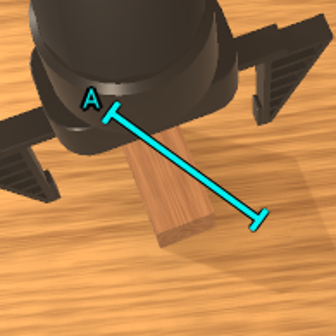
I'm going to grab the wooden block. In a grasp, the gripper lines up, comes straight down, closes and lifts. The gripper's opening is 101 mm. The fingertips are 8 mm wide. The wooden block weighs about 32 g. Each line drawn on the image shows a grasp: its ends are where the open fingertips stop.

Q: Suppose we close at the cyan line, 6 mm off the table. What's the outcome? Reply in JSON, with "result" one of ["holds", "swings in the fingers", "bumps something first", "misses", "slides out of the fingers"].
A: {"result": "slides out of the fingers"}
